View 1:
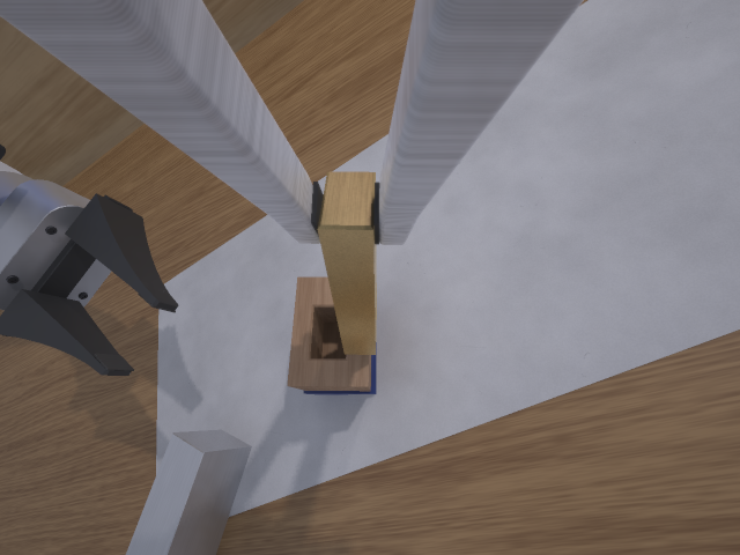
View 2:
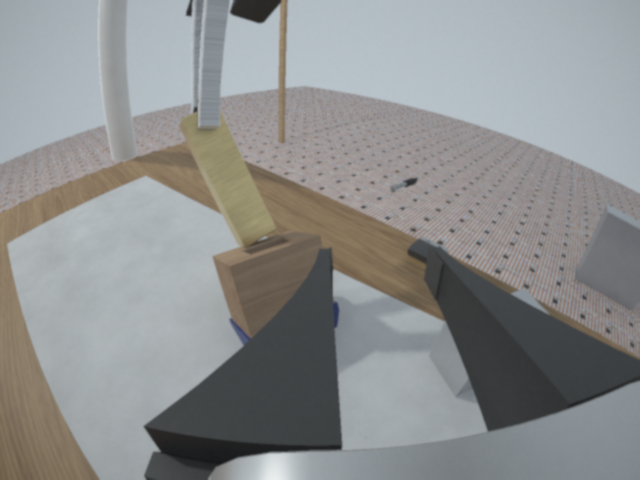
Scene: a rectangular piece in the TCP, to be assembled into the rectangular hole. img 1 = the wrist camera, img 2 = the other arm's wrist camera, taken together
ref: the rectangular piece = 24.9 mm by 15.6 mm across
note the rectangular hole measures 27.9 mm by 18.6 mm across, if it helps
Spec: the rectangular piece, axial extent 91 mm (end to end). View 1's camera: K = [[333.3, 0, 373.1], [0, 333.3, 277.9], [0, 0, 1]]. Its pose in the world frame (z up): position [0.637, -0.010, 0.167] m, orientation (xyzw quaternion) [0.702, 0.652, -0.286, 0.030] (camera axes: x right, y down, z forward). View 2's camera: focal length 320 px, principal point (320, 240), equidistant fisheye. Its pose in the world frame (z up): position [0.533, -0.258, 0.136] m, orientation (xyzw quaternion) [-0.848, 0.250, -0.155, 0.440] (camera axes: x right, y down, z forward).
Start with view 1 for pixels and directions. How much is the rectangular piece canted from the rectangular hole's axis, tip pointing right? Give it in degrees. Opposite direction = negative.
0
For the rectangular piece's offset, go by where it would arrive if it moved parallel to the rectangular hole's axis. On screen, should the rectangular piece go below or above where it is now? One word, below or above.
above
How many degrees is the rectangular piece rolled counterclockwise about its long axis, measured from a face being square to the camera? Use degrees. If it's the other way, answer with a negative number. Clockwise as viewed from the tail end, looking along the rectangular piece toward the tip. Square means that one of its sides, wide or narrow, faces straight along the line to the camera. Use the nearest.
-8
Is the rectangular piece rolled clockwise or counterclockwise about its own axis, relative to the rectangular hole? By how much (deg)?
Clockwise, 1 degree
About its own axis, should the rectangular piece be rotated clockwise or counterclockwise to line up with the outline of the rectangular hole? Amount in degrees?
Counterclockwise, 1 degree
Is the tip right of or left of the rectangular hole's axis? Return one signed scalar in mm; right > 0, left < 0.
17.3
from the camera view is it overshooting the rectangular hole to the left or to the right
to the right
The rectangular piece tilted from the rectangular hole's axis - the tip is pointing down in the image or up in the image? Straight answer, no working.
Down
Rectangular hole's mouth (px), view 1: (329, 331)
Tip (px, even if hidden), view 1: (361, 332)
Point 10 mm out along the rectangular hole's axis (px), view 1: (326, 327)
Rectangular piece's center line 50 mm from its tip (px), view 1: (356, 277)
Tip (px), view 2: (257, 237)
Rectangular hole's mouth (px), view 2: (266, 245)
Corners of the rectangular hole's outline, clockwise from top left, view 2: (241, 250), (280, 237), (292, 239), (251, 253)
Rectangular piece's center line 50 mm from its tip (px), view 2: (223, 170)
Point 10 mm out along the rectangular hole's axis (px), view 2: (263, 229)
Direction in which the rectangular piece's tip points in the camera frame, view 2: [0.39, 0.86, 0.33]
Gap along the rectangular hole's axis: 2.9 mm
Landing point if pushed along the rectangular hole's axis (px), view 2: (258, 241)
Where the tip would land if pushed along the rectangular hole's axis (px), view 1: (361, 333)
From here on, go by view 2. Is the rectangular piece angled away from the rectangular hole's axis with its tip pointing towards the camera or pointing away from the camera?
Away
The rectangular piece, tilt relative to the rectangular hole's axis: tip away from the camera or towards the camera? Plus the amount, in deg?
Away, 4 degrees
